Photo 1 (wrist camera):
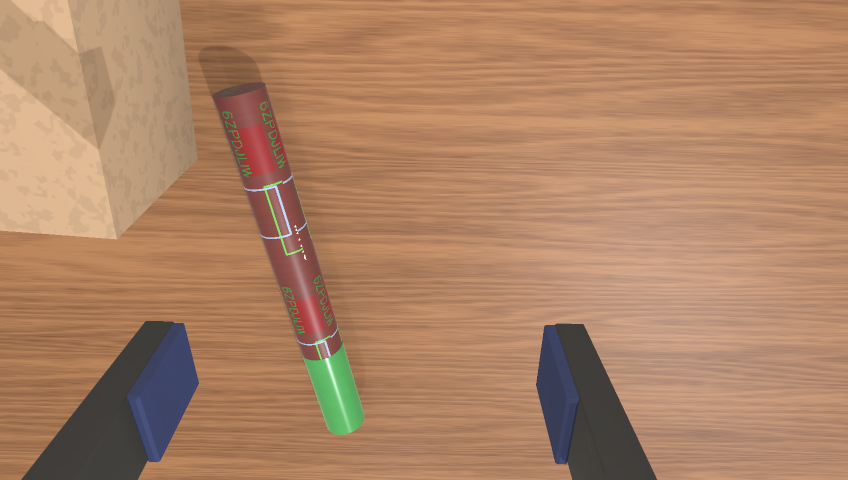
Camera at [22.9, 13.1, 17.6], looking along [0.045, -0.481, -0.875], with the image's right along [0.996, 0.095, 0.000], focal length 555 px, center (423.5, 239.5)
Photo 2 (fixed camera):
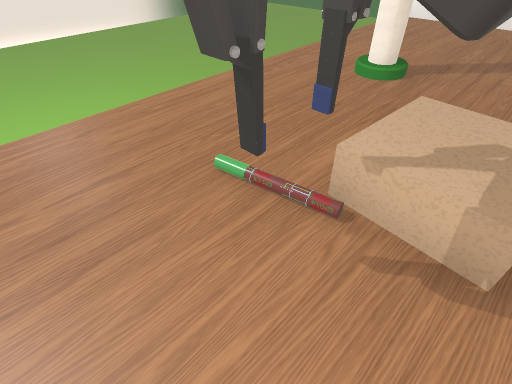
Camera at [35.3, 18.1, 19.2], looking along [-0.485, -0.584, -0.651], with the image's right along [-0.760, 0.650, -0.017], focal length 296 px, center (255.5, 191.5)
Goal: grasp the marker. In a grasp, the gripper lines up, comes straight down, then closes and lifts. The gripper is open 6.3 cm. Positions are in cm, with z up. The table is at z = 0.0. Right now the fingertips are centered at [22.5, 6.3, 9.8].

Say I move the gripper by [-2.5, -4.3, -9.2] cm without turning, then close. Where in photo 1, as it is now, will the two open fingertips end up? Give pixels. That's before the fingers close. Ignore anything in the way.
[226, 271] and [400, 272]

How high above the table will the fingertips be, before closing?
0.6 cm

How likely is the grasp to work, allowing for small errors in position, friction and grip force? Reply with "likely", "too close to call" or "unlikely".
likely
